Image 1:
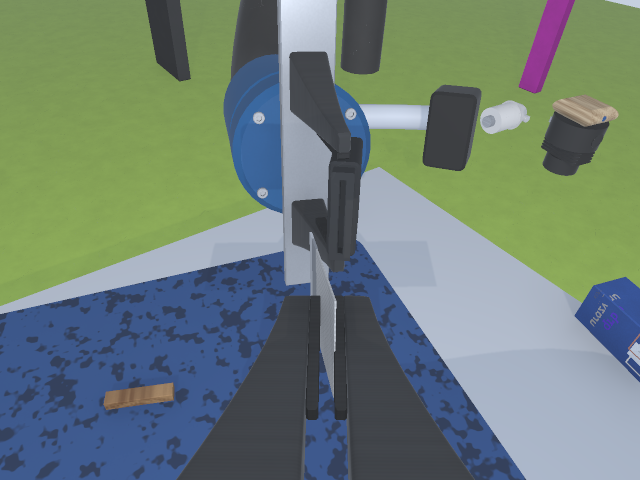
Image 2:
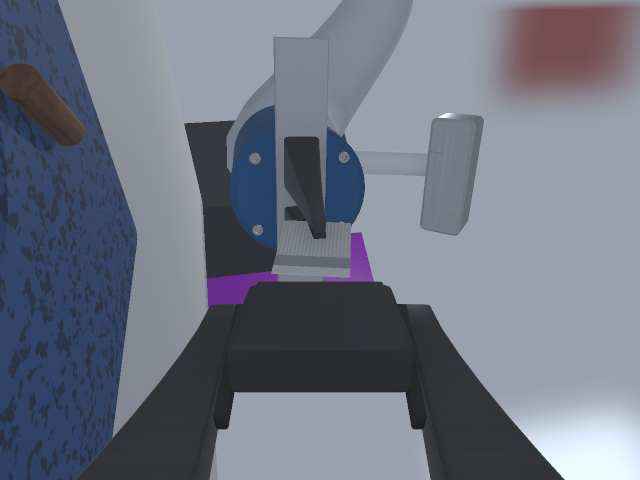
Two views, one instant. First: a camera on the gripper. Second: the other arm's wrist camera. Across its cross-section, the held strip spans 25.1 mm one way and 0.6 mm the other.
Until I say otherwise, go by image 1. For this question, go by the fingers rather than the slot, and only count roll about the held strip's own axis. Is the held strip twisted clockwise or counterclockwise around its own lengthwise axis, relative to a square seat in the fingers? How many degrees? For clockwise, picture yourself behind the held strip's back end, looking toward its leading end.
0°
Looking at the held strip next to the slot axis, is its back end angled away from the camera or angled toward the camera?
toward
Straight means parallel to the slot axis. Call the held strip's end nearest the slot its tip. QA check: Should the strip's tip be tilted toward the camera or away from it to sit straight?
The tip should be tilted 6° toward the camera.
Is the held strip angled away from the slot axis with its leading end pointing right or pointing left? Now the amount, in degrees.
left, 15°
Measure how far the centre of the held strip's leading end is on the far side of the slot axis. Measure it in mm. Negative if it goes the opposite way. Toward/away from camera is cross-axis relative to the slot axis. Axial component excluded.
+3.9
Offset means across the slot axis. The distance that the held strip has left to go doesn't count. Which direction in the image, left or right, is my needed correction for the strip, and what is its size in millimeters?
Right, 5.4 mm
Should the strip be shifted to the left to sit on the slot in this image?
No
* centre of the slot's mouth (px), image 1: (341, 218)
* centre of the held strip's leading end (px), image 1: (311, 273)
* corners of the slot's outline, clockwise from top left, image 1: (340, 180), (345, 181), (342, 253), (337, 253)
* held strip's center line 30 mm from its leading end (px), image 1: (332, 343)
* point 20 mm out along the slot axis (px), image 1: (335, 250)
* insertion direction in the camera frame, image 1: [0.12, -0.48, 0.87]
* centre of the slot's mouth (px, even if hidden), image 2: (320, 294)
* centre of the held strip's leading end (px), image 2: (310, 275)
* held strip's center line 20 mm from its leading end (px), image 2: (315, 240)
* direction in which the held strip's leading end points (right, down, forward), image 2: [-0.07, 0.55, -0.84]
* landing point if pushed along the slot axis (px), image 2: (308, 315)
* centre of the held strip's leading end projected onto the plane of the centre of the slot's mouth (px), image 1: (322, 225)
